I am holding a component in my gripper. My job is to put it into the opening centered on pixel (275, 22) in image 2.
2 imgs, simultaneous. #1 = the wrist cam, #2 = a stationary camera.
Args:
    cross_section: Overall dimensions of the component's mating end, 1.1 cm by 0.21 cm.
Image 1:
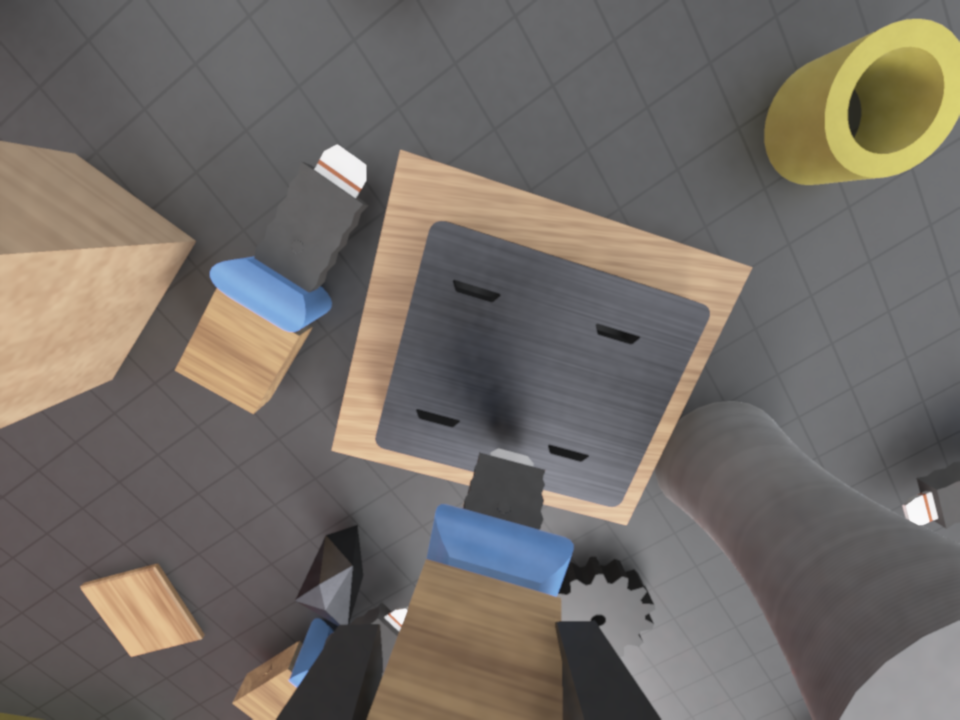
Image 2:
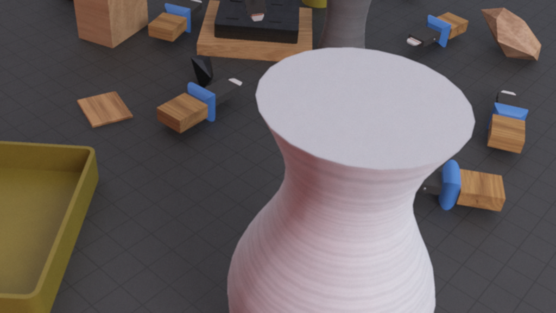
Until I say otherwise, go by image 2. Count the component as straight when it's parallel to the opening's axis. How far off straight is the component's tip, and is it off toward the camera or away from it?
5°, away from the camera
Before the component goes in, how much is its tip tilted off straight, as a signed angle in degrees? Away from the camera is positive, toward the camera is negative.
+5°
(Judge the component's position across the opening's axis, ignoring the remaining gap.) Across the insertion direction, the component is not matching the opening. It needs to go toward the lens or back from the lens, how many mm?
Back from the lens, 3 mm.
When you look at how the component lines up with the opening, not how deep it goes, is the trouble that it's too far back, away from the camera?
No
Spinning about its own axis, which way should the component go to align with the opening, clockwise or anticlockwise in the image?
It should go clockwise.
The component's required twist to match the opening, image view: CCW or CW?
CW
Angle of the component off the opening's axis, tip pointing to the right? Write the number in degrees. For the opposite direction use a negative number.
10
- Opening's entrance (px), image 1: [567, 453]
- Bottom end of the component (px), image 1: [512, 454]
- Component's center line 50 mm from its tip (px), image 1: [479, 637]
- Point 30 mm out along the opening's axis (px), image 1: [600, 533]
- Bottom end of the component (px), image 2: [257, 20]
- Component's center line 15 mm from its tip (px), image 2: [255, 3]
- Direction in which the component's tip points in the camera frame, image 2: [0.10, 0.73, 0.68]
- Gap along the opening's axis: 2 mm
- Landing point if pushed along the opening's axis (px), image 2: [257, 22]
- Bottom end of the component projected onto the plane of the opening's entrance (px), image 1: [511, 450]
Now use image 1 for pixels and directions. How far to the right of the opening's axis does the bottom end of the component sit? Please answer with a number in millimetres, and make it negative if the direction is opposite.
-14
